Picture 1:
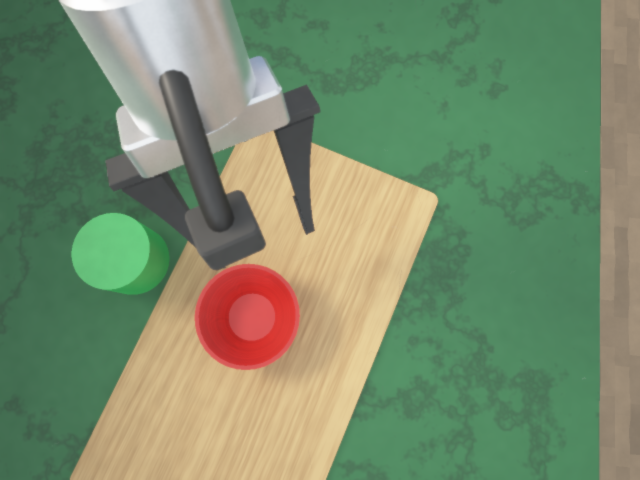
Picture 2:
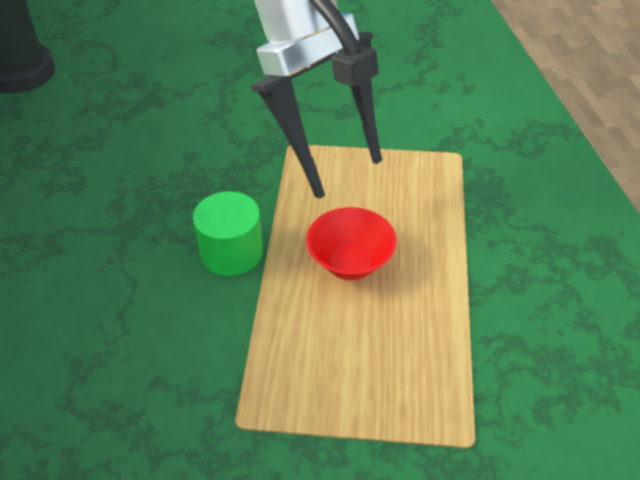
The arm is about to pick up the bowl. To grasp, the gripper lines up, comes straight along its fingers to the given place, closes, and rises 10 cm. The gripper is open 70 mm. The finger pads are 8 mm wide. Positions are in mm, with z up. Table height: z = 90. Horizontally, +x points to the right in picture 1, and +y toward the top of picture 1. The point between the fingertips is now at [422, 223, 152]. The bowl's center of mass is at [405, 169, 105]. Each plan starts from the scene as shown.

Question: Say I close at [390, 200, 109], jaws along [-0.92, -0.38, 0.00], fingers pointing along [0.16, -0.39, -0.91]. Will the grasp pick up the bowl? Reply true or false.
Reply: false

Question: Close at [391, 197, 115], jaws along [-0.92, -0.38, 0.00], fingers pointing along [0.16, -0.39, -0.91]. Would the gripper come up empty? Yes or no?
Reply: Yes
